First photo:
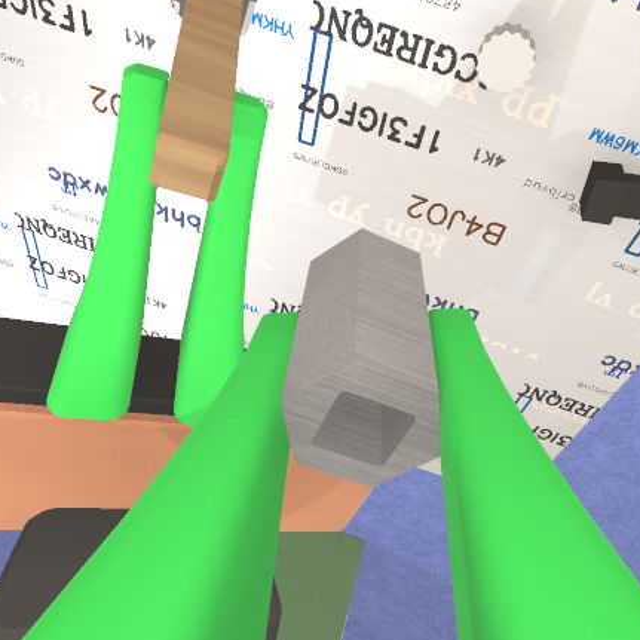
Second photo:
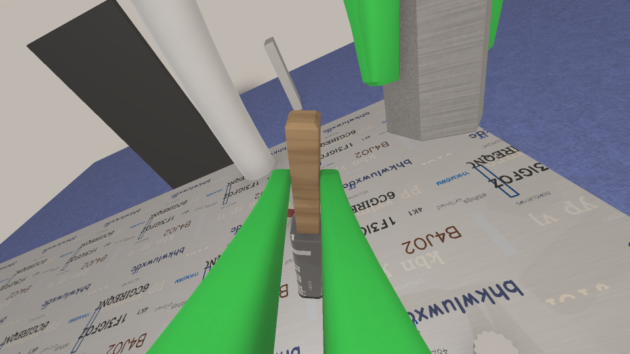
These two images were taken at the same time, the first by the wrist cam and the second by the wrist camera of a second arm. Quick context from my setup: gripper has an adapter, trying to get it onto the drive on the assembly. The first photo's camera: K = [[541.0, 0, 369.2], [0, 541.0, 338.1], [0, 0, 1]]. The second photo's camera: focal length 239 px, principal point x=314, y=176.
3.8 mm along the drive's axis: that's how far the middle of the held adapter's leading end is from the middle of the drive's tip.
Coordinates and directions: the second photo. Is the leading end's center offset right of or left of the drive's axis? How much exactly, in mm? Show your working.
Leading end at x=433, y=124, drive at x=303, y=116
Gap along the axis ≈ 3.8 mm
Pushed straight on, it lands at x=428, y=137
Its miss has a component of 126.3 px right
Scale that way ≈ 3.82 px/mm
Offset = 126.3 / 3.82 = 33.1 mm
Answer: Right, 33.1 mm
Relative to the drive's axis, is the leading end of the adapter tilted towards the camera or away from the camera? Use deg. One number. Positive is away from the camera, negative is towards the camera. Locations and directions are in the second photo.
-14
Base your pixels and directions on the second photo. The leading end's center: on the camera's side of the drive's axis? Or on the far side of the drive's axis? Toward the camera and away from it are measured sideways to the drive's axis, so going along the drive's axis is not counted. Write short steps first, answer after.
The second photo: leading end at x=433, y=124, drive at x=303, y=116
The first photo: leading end at x=367, y=283, drive at x=187, y=175
Let g be the gap along the axis, d the offset away from the second photo's camera, and s the offset to the right in the second photo
s ≈ 33.1 mm
In the second photo it looks -3.1 mm out along the axis: 0.87 g + 0.48 d - 0.14 s = -3.1
In the first photo it looks 10.8 mm out along the axis: 0.65 g - 0.74 d + 0.16 s = 10.8
Solving: g = 4.0 mm, d = -4.0 mm
Answer: Camera's side
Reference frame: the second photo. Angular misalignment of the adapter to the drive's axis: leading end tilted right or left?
Right
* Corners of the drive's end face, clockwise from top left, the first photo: x=162, y=144, x=222, y=162, x=209, y=203, x=153, y=187
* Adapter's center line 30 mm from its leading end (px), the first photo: x=363, y=402
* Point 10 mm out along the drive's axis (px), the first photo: x=179, y=226
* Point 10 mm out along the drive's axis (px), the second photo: x=301, y=81
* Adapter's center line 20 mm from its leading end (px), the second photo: x=432, y=28
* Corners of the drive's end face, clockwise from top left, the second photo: x=291, y=109, x=317, y=109, x=316, y=124, x=287, y=123
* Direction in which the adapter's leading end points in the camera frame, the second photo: [0.23, 0.87, 0.44]
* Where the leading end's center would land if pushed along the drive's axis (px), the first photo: x=365, y=267
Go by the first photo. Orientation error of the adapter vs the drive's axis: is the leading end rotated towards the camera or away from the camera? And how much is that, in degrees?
Away, 20°
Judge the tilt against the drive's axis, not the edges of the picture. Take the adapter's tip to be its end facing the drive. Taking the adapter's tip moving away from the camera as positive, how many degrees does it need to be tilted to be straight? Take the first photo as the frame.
-20°
